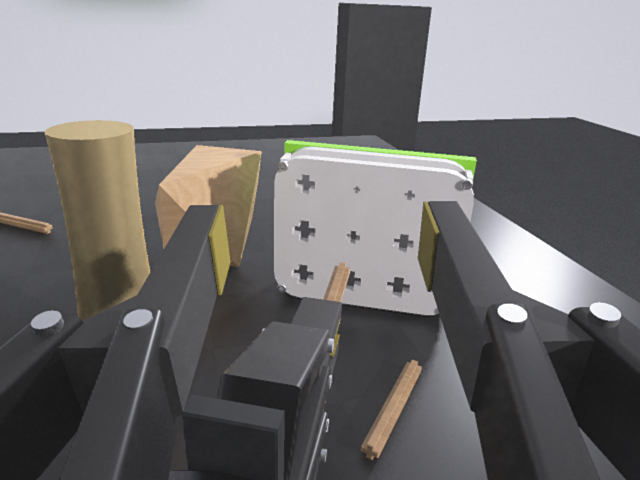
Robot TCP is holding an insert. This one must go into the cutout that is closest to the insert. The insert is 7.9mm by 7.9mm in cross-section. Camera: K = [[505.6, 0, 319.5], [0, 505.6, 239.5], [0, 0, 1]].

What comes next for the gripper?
It's lined up and straight, so guide it straight in.

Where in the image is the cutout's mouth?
(352, 237)

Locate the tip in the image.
(342, 268)

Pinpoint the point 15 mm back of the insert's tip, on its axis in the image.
(338, 282)

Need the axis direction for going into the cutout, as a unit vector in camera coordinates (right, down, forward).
[0.19, -0.42, 0.89]

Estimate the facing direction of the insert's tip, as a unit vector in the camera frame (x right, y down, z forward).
[0.19, -0.42, 0.89]

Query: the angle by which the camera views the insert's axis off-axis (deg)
29

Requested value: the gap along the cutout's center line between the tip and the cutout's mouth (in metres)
0.0399

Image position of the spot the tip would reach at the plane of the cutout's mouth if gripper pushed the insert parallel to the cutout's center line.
(352, 237)

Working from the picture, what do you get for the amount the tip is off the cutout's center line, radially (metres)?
0.0001
